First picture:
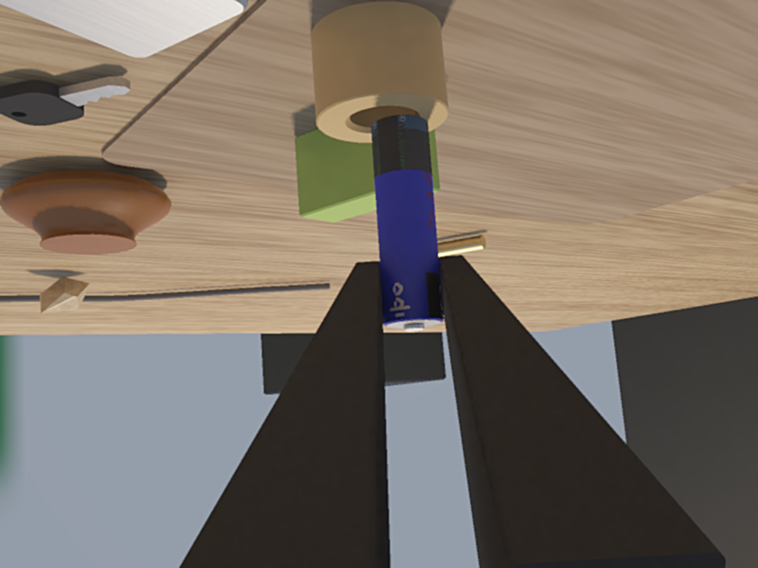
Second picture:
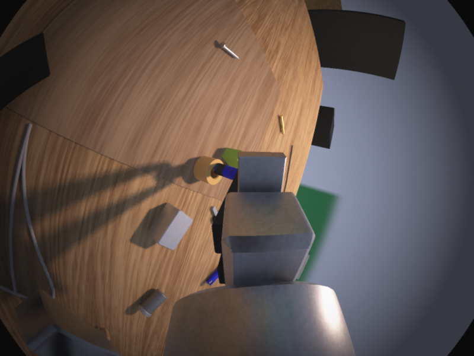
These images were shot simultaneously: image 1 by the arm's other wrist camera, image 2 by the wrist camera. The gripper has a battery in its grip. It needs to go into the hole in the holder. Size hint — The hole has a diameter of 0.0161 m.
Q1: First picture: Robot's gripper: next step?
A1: Shift the battery 4.0 mm left and 3.2 mm toward the camera. Then slide it straight in.

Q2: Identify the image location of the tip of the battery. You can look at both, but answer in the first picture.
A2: (399, 125)

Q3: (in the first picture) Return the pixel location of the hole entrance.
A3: (382, 120)

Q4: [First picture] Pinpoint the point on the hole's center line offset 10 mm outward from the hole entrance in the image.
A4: (385, 159)

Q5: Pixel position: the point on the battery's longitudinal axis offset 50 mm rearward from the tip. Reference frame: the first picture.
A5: (413, 324)

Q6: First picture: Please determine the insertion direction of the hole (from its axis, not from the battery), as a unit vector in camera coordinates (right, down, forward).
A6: [-0.08, -0.98, 0.16]

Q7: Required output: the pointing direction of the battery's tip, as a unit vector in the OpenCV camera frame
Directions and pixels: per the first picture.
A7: [-0.06, -0.98, 0.19]

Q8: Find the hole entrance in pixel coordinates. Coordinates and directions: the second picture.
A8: (215, 172)

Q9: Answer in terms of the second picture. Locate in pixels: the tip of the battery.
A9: (217, 168)

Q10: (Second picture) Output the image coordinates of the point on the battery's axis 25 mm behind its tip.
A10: (233, 173)

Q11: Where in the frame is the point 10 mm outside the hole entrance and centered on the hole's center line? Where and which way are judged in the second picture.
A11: (221, 174)

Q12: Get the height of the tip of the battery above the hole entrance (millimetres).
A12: 0.3 mm

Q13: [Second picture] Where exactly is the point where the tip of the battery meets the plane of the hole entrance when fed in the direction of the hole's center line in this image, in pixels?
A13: (217, 168)

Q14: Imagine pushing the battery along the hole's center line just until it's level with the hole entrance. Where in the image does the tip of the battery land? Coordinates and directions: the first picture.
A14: (399, 123)

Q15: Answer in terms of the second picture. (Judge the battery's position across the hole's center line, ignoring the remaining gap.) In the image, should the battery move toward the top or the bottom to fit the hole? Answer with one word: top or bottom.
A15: bottom

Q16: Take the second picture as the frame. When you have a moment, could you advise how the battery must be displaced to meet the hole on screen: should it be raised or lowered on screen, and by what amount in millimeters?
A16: Lowered, 5.1 mm

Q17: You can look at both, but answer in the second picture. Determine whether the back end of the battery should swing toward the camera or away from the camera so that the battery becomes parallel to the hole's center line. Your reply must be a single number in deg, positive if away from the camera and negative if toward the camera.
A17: 1.1
